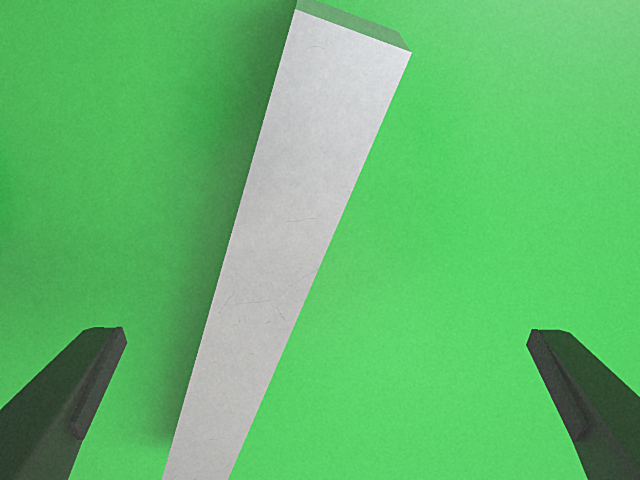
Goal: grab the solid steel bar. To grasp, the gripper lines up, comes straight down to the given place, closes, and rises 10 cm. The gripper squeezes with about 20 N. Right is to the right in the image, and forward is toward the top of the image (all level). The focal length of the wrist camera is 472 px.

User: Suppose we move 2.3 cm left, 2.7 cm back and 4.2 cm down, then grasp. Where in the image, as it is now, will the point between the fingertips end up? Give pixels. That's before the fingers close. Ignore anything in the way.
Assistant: [251, 298]

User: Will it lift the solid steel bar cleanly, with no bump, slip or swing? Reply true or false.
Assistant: true

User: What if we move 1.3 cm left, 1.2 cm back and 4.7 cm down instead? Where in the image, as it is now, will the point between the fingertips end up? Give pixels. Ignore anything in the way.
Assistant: [282, 250]

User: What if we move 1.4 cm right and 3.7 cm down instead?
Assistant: [377, 237]

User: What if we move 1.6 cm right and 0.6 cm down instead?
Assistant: [397, 314]

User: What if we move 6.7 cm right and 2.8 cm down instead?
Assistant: [582, 256]

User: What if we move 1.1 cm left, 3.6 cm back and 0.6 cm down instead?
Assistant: [283, 414]

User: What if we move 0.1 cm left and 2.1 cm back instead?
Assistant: [321, 398]
